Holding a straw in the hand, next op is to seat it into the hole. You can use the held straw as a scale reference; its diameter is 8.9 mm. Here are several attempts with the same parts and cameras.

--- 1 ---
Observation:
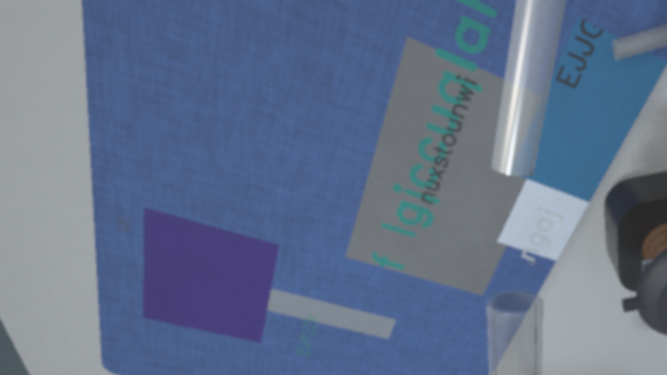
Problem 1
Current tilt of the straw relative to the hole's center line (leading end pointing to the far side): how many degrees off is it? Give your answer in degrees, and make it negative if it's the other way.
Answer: 1
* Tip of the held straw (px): (512, 170)
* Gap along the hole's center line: 28 mm

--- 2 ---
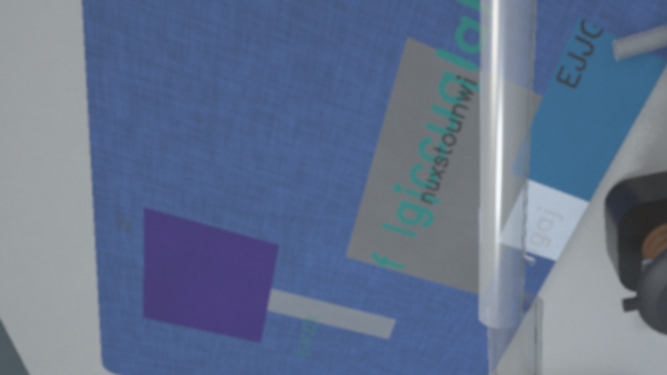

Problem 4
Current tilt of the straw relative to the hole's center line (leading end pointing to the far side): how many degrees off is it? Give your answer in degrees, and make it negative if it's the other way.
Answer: 0
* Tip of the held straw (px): (500, 317)
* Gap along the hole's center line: 0 mm

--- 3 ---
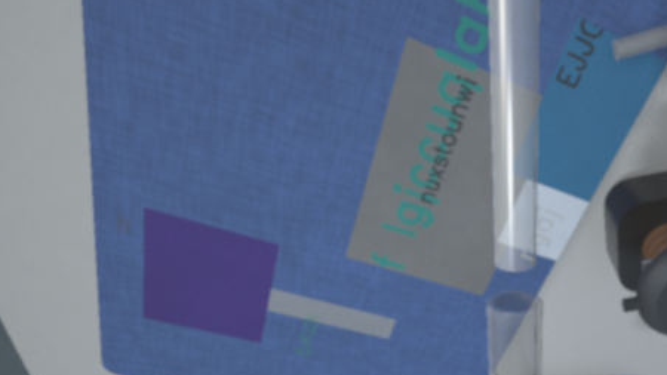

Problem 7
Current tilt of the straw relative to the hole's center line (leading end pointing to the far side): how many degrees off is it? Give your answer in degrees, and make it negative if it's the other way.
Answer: 0
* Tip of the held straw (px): (515, 263)
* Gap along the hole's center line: 9 mm

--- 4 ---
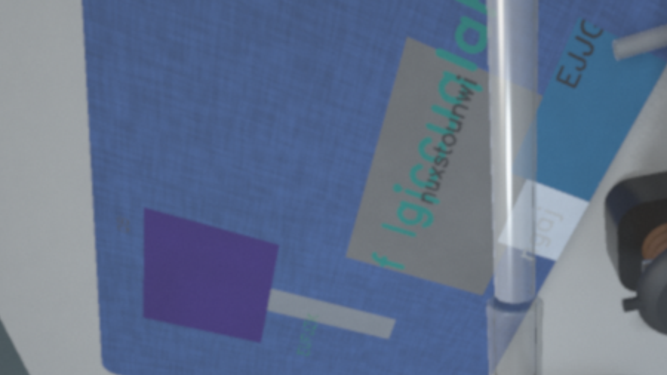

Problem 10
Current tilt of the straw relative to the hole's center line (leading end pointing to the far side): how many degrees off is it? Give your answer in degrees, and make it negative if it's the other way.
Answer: 0
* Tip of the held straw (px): (514, 294)
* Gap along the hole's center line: 2 mm
